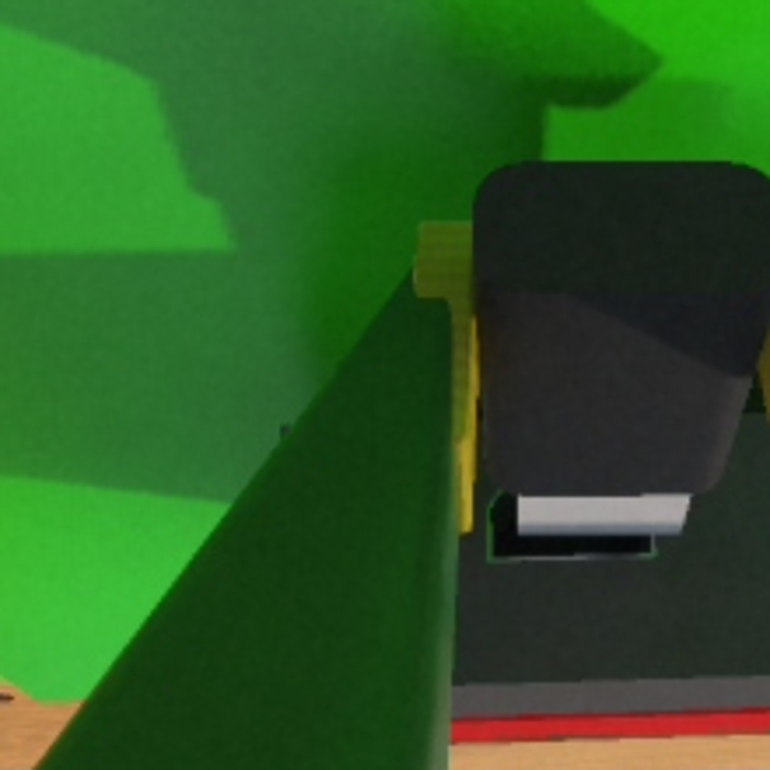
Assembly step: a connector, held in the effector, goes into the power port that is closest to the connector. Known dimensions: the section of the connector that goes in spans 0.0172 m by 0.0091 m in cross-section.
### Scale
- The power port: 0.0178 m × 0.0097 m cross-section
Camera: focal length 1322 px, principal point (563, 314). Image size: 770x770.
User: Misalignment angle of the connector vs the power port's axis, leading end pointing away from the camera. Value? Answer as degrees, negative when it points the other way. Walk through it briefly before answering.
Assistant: If it were straight, the connector would be seen about 20° from end-on
It's seen about 22° from end-on
Its tail end leans 22 - 20 = 2° further from the camera, so its leading end points nearer to the camera
So: -2
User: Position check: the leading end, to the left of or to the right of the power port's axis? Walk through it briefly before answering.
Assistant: Leading end at (598, 494), power port at (570, 514)
Gap along the axis ≈ 6.2 mm
Pushed straight in, it lands at (595, 513)
Its miss has a component of 25.7 px to the right
Scale that way ≈ 8.92 px/mm
Offset = 25.7 / 8.92 = 2.9 mm
So: right
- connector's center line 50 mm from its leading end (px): (628, 243)
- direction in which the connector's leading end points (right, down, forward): [-0.02, 0.50, 0.87]
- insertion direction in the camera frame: [-0.02, 0.47, 0.88]
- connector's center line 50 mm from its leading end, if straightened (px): (627, 260)
